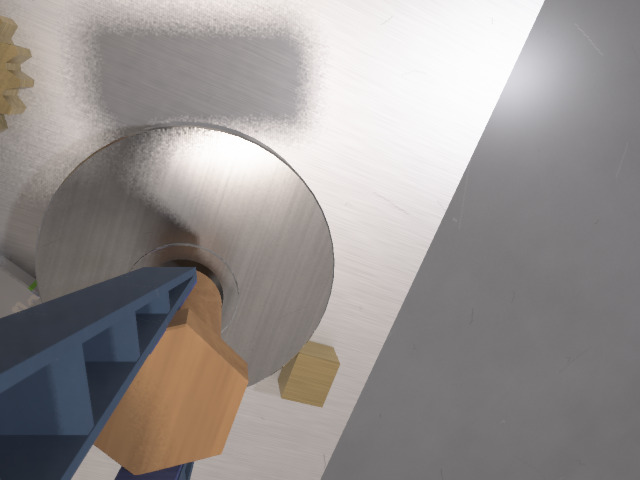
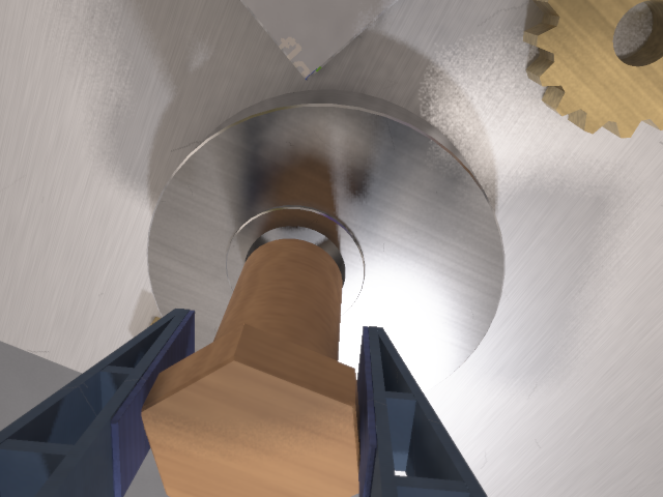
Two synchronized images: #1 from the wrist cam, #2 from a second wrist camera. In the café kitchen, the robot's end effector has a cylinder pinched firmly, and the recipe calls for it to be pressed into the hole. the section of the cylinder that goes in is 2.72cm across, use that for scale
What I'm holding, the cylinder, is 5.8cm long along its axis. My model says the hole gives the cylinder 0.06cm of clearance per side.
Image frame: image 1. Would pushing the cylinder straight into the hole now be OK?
Yes. It's lined up and straight, so guide it straight in.
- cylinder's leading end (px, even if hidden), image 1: [181, 303]
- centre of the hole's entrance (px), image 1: [182, 297]
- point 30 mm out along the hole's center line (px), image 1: [173, 337]
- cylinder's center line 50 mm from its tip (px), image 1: [163, 383]
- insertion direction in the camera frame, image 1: [-0.18, -0.28, 0.94]
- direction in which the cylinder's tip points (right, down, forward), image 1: [-0.17, -0.28, 0.94]
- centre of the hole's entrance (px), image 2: [294, 272]
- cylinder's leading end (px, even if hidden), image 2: [292, 280]
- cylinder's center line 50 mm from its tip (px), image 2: [262, 417]
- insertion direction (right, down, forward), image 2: [0.05, -0.46, 0.89]
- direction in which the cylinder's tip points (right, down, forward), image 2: [0.05, -0.46, 0.89]
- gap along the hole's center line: 4.4 mm
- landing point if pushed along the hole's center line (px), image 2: [294, 272]
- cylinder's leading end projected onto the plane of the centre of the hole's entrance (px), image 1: [182, 298]
